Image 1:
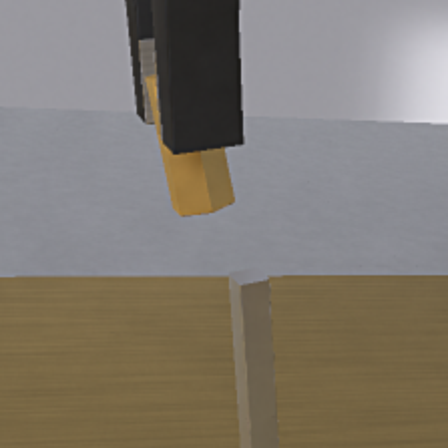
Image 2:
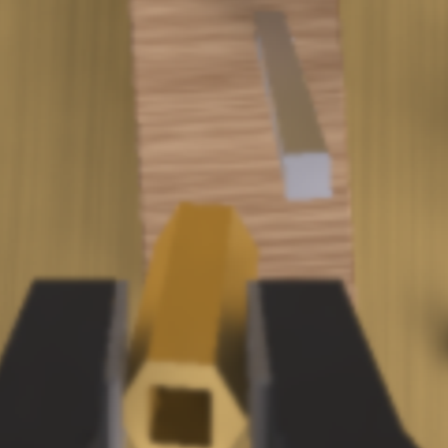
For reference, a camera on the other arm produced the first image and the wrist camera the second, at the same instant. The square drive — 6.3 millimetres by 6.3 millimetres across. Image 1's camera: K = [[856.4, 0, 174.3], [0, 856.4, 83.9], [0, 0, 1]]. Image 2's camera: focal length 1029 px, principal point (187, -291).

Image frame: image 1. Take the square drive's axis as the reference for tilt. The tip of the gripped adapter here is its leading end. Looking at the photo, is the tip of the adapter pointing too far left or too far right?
It's pointing too far right.

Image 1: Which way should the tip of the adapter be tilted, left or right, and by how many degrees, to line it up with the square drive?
Left, 7 degrees

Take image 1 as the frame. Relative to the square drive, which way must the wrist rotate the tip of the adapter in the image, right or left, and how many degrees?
Left, 7 degrees

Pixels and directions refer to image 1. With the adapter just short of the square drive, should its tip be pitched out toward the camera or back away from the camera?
Back away from the camera

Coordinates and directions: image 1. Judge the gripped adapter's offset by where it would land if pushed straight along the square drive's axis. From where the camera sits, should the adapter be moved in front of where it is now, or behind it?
in front

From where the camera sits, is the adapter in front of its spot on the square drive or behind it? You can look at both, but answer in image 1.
behind

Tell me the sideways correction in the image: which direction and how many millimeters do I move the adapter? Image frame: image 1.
Right, 8.0 mm
